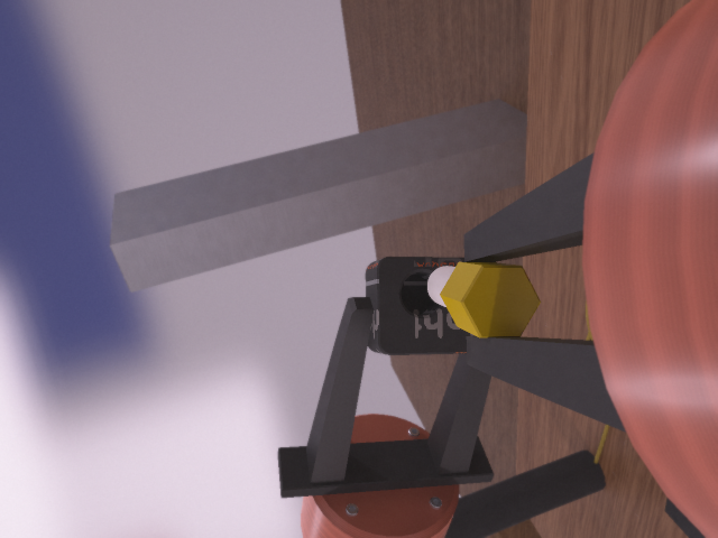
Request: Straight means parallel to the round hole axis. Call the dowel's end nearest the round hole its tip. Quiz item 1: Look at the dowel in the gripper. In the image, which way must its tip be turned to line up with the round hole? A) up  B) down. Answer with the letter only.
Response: B
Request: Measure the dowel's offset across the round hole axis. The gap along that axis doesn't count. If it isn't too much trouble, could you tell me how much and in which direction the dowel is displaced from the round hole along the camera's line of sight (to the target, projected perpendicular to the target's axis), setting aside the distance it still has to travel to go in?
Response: 5 mm away from the camera
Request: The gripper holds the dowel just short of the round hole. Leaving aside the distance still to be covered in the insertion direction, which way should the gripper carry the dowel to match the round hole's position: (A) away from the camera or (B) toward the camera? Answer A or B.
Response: B
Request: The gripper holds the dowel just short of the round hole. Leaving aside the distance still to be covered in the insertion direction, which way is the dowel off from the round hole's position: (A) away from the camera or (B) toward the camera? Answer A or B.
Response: A
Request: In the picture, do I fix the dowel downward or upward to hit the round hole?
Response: Fix it downward in the picture.
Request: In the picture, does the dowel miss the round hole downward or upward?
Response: It misses upward in the picture.
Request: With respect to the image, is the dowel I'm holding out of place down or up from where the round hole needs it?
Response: up
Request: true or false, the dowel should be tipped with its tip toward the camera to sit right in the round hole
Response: true
